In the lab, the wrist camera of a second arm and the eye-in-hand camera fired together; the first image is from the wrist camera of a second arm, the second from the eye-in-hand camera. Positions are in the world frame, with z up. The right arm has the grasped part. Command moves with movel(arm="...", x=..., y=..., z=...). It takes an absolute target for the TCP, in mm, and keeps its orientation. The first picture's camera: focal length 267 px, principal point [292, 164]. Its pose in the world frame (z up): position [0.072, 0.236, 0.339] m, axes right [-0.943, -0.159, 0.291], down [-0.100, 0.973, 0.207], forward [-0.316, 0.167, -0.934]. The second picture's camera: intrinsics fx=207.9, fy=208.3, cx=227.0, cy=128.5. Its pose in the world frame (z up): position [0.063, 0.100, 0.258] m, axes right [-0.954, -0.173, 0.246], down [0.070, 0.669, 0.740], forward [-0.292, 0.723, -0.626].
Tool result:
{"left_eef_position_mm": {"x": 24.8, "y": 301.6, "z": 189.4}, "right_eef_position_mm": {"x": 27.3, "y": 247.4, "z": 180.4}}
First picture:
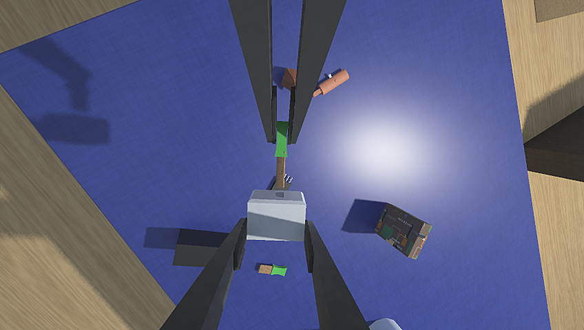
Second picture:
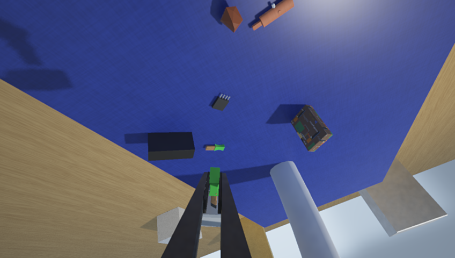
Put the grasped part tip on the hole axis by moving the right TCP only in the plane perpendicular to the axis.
movel(arm="right", x=27.2, y=247.4, z=180.3)
